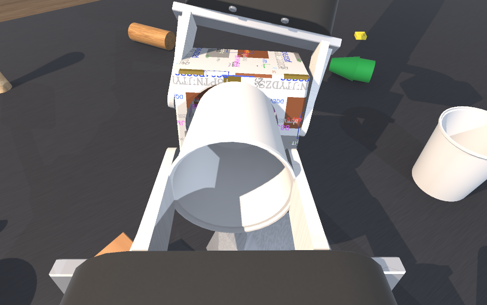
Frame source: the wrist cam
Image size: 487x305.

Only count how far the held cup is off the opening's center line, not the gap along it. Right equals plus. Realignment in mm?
-1.6 mm
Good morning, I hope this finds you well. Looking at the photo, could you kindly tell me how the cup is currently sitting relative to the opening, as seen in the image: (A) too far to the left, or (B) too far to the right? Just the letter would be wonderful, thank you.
B
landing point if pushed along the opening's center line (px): [235, 112]
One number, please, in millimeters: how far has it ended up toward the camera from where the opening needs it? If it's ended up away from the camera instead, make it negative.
+11.1 mm
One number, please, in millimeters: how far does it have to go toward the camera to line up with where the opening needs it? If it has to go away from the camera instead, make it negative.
-11.1 mm
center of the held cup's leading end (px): [235, 118]
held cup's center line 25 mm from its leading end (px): [234, 141]
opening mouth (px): [231, 127]
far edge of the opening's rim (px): [228, 164]
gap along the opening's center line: 0.75 cm
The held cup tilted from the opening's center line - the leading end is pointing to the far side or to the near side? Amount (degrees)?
3° to the near side
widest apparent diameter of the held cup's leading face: 78 px
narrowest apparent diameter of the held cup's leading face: 67 px
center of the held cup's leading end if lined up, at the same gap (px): [231, 133]
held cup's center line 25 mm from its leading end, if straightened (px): [233, 139]
